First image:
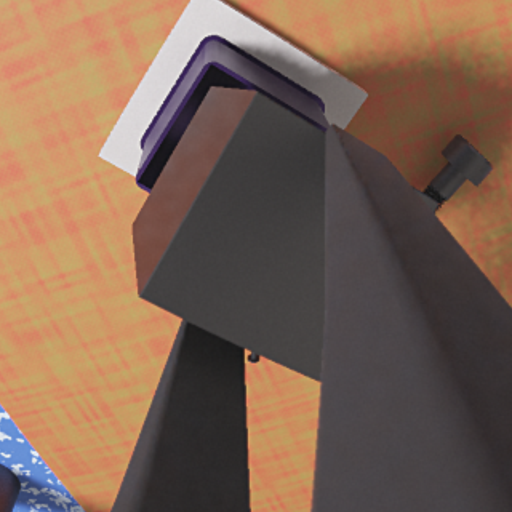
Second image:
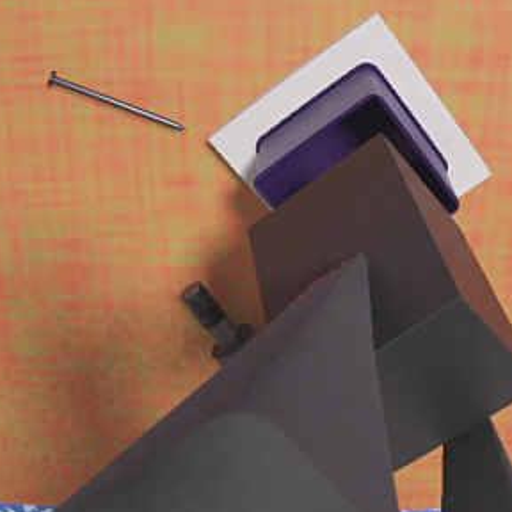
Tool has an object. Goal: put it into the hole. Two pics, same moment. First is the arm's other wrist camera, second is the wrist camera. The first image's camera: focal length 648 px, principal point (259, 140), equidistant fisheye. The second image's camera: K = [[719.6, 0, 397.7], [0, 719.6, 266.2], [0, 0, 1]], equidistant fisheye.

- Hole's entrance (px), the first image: (234, 160)
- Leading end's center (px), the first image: (238, 194)
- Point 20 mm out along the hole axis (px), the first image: (236, 183)
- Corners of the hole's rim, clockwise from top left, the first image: (211, 63), (334, 138), (256, 246), (137, 182)
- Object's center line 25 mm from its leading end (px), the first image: (254, 210)
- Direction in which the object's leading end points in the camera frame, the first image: [-0.21, -0.10, 0.97]
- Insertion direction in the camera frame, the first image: [-0.07, -0.35, 0.93]
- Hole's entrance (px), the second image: (358, 194)
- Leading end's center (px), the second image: (358, 227)
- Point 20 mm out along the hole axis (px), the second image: (361, 218)
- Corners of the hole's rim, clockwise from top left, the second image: (255, 182), (375, 95), (457, 206), (343, 282)
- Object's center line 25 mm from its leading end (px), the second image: (378, 280)
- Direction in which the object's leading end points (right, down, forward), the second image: [-0.27, -0.66, 0.70]
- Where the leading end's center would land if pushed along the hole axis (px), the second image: (354, 194)
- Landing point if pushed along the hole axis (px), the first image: (236, 163)
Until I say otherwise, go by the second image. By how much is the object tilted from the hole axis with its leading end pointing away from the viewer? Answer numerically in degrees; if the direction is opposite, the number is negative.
-14.5
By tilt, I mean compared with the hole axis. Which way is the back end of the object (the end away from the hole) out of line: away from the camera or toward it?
Away from the camera
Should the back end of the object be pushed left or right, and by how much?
Left, 8.8°
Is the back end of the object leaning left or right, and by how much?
Right, 8.8°
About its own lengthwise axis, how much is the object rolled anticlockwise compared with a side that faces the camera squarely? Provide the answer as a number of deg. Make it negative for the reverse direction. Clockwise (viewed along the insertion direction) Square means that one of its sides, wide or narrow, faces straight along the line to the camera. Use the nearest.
18.6
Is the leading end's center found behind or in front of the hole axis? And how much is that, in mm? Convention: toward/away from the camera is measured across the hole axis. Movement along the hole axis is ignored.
0.2 mm in front
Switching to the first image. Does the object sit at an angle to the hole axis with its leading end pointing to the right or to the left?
Left
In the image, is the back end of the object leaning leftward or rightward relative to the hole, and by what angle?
Rightward, 9.4°
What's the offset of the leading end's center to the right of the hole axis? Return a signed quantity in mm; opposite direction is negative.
0.4
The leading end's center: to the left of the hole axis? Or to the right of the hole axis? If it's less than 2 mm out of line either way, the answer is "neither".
neither
